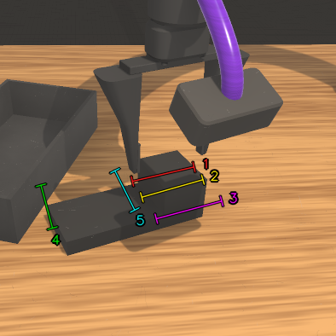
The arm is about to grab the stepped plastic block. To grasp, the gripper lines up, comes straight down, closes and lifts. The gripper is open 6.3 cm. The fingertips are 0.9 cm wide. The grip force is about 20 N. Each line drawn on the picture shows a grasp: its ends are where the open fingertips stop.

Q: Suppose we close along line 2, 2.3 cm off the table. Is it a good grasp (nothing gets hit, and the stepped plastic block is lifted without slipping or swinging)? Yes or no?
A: Yes
